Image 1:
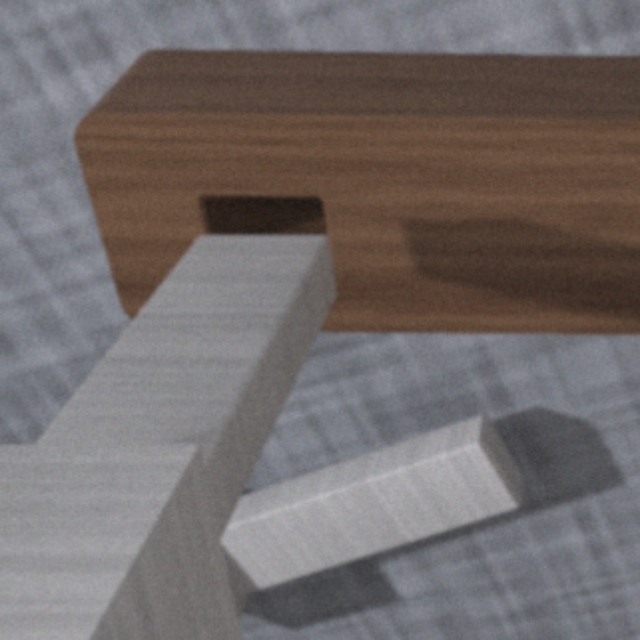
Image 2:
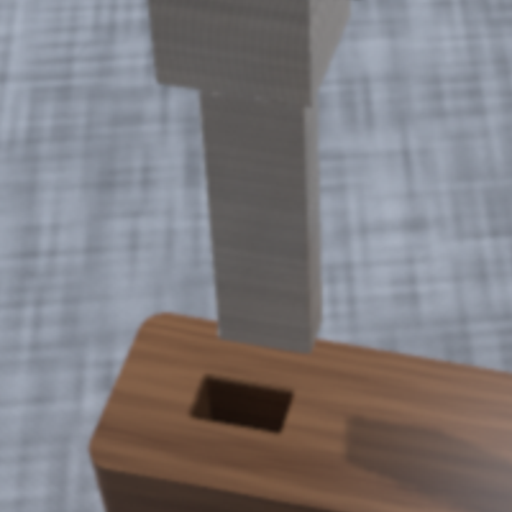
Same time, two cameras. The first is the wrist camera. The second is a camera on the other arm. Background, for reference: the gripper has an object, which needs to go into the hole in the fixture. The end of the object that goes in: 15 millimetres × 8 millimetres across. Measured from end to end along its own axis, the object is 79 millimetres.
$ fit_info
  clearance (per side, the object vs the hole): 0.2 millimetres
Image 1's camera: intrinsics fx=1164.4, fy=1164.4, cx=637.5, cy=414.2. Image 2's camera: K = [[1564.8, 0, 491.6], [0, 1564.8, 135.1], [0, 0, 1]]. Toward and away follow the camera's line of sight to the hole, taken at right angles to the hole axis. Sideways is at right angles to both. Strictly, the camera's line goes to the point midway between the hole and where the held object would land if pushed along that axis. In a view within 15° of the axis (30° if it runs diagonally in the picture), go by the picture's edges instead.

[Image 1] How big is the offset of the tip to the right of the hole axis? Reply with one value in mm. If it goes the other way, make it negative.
2.2
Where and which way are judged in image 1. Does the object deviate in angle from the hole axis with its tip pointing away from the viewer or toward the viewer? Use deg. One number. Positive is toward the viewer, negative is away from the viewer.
-5
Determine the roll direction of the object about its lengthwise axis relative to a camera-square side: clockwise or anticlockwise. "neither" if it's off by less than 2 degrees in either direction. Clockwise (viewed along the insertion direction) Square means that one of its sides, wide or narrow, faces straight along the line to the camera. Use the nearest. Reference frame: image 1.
Anticlockwise
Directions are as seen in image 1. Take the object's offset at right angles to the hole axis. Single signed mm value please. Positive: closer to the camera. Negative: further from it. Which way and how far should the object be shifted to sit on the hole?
-5.6
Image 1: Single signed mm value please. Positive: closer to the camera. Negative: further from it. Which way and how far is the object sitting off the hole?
5.6
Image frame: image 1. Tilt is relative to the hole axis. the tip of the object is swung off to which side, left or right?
right
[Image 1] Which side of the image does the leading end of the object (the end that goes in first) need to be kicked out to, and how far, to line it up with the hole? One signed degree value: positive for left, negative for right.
3°
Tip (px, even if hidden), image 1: (270, 264)
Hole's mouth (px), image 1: (266, 227)
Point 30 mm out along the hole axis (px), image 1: (202, 357)
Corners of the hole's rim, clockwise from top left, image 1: (201, 197), (321, 199), (330, 256), (213, 254)
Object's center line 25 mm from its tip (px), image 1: (206, 366)
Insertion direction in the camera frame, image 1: [-0.02, -0.60, 0.80]
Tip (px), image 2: (271, 331)
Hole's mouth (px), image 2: (242, 403)
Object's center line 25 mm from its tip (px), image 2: (265, 215)
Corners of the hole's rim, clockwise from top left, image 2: (205, 375), (294, 391), (280, 432), (190, 416)
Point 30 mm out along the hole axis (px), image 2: (227, 288)
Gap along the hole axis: 16.0 mm
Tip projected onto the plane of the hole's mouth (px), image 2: (277, 390)
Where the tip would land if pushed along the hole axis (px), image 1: (299, 202)
